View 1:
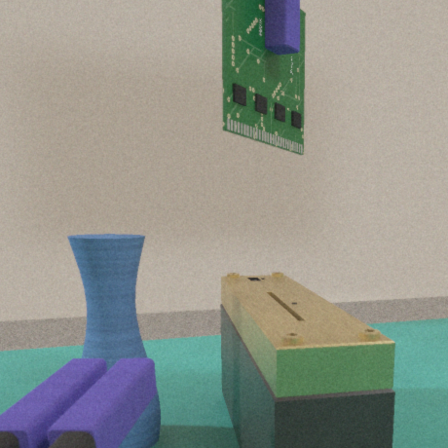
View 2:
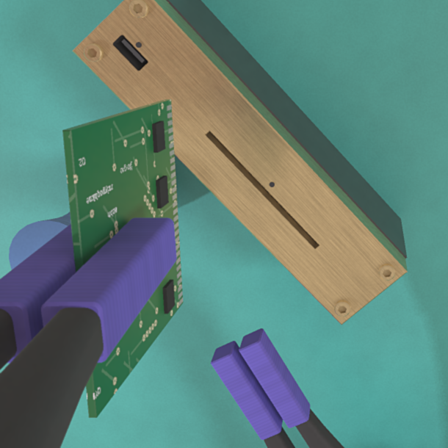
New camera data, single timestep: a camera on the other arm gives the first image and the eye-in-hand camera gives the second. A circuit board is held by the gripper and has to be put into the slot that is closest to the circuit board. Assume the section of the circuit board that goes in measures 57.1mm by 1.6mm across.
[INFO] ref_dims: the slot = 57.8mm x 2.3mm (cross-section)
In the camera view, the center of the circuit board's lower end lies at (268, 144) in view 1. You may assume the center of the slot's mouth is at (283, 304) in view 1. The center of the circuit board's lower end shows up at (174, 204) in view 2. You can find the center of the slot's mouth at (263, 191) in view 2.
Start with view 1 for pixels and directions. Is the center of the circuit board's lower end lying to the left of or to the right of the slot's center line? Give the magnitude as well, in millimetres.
5.9 mm left

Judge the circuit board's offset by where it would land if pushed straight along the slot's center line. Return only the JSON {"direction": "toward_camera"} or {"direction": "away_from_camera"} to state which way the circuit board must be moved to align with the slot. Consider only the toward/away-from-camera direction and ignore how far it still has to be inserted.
{"direction": "toward_camera"}

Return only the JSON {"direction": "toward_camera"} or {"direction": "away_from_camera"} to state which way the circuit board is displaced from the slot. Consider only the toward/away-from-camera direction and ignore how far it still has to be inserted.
{"direction": "away_from_camera"}

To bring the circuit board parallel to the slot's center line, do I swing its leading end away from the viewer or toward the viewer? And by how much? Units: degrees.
4° away

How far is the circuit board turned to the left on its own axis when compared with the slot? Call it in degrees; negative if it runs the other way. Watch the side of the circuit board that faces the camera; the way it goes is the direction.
41

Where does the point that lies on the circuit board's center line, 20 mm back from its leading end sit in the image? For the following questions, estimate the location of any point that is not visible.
(268, 89)

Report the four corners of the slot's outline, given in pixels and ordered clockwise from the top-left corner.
(266, 291), (271, 291), (306, 320), (299, 320)

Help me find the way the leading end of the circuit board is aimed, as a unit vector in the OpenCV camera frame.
[-0.02, 0.99, 0.14]

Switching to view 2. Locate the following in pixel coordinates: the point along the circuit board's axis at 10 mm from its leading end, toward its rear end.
(162, 213)

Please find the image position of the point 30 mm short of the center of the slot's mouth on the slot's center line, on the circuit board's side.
(249, 218)

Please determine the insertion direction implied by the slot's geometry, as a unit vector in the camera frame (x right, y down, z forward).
[-0.01, -0.25, 0.97]

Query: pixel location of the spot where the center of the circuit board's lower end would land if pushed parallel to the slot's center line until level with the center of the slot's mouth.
(220, 153)

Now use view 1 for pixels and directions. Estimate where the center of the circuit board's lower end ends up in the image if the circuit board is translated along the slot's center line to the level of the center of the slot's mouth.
(268, 295)

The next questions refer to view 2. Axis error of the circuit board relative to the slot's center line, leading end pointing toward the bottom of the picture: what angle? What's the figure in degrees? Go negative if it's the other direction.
3
